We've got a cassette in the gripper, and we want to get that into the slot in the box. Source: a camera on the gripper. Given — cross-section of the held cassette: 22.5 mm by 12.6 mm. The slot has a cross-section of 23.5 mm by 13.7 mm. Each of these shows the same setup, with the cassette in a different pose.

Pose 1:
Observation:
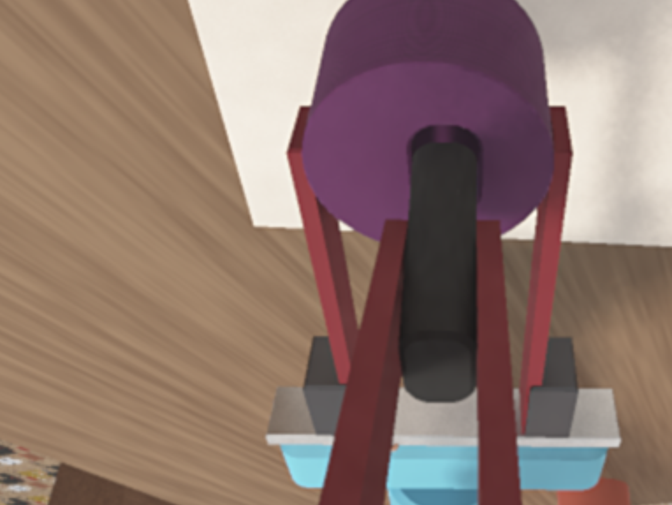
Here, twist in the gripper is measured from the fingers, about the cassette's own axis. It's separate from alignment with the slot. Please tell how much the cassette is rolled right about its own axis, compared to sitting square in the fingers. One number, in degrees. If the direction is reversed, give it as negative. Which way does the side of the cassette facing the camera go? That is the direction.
0
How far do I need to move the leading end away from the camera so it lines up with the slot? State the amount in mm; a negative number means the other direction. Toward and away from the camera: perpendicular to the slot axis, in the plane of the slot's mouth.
0.0
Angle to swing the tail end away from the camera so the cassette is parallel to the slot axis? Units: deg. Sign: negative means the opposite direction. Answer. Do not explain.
0
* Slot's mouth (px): (445, 172)
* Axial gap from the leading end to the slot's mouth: 2.5 mm

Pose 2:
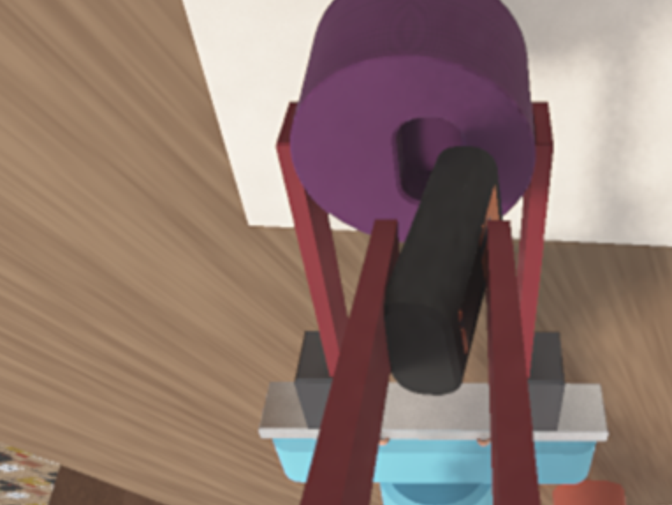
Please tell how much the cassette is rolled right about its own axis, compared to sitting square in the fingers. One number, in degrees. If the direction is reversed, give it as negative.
-7
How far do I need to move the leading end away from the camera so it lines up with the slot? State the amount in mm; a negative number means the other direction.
-0.3
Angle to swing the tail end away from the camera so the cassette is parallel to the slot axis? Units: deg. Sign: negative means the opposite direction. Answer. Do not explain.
7
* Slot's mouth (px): (430, 165)
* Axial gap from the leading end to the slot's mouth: 6.8 mm

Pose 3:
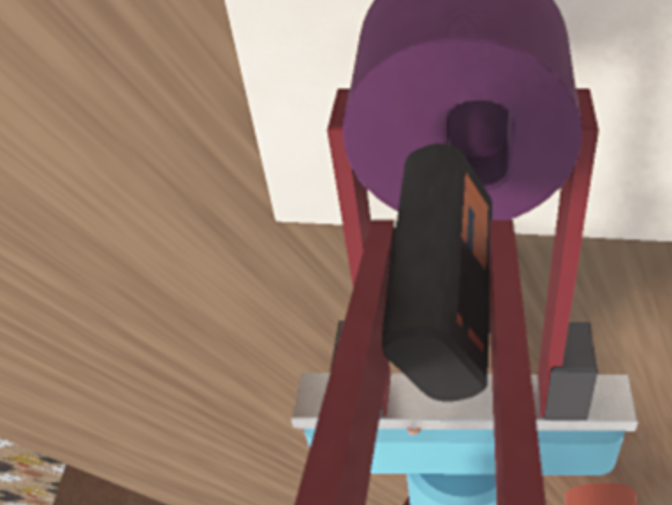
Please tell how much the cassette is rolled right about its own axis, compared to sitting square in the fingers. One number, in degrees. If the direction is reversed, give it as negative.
-26
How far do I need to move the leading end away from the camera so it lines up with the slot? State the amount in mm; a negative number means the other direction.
1.4
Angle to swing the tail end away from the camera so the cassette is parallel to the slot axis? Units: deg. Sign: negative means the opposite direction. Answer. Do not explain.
0
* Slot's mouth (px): (478, 148)
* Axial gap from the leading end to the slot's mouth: 12.6 mm

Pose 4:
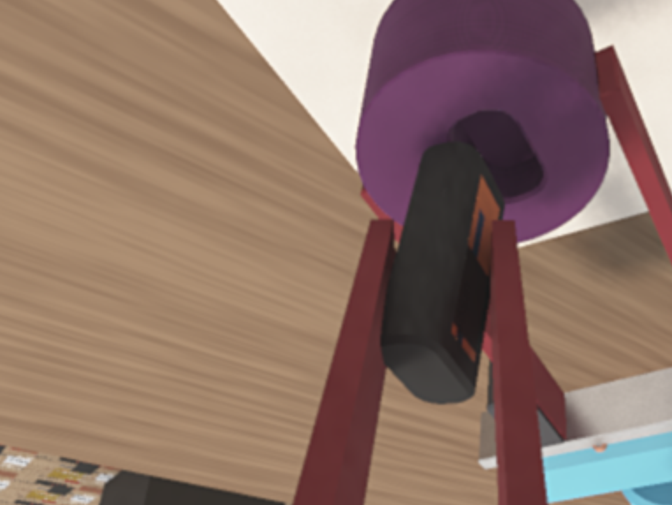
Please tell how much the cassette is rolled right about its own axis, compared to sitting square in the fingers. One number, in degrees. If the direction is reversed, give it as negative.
-23
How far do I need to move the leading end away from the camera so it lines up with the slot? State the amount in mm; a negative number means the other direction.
-3.0
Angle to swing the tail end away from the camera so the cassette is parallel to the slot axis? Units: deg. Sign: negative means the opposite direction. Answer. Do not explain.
-4
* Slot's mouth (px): (498, 159)
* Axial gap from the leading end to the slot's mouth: 2.7 mm

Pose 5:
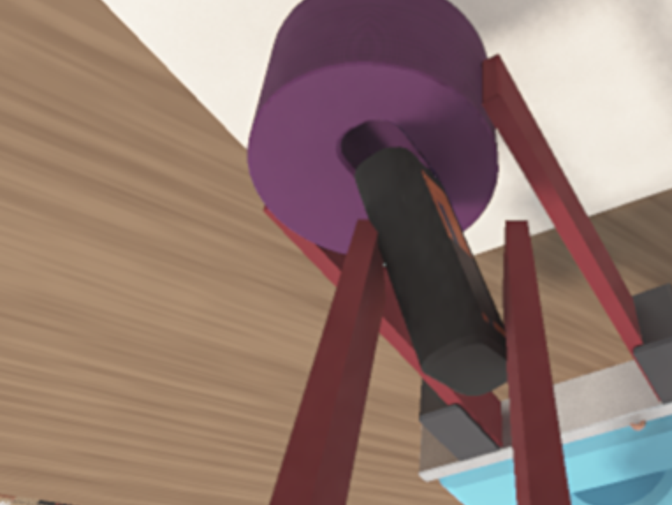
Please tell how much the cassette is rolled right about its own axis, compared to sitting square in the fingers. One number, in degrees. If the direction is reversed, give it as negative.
-27
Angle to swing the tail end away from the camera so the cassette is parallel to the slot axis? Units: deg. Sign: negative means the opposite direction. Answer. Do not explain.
-5
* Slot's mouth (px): (390, 169)
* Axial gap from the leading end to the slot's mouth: 3.8 mm

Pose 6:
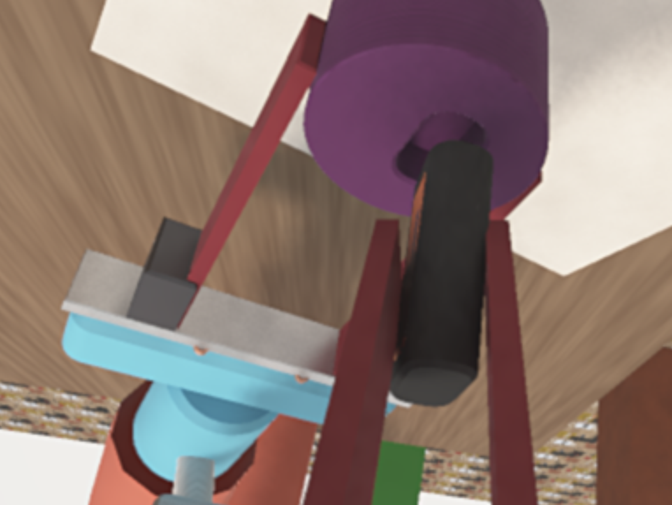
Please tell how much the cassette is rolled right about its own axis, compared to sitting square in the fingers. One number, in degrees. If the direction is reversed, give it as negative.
17
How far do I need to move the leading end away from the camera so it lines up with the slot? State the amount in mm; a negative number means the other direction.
5.4
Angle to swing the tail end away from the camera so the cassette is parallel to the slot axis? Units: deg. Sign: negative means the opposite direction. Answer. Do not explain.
-5
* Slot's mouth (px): (439, 153)
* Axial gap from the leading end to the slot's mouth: 9.5 mm

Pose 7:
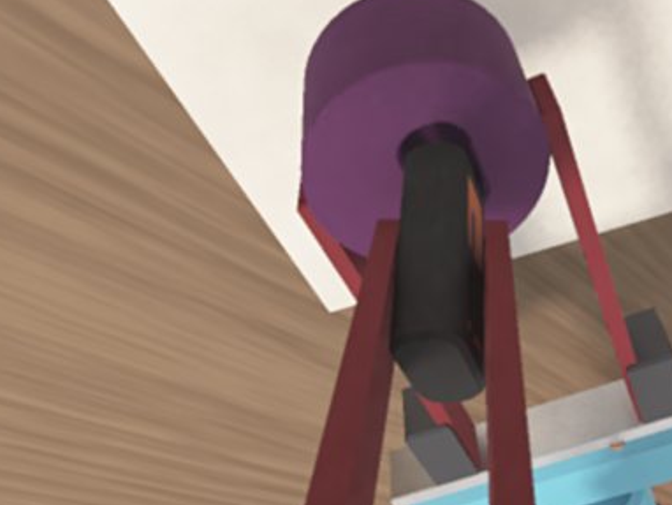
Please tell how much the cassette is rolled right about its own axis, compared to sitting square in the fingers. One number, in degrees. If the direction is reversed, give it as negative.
-15
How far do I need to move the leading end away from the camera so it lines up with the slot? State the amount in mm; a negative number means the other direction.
-0.3
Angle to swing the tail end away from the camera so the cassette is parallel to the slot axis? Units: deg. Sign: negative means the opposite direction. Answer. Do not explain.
-5
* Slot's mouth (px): (444, 173)
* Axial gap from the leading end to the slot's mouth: 2.1 mm

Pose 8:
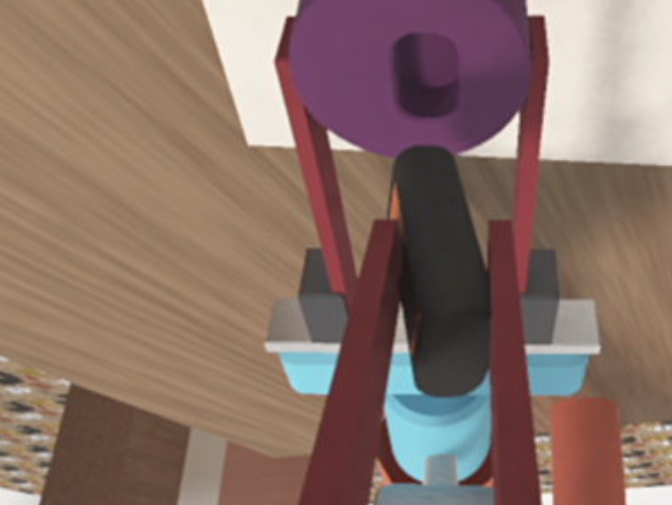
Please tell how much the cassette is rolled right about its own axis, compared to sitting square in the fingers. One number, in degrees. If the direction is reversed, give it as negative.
11
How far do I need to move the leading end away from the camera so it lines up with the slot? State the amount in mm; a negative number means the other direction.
-7.3
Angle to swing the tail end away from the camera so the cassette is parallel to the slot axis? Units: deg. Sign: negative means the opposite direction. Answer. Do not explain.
12
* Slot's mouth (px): (426, 80)
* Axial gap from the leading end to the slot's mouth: 23.8 mm
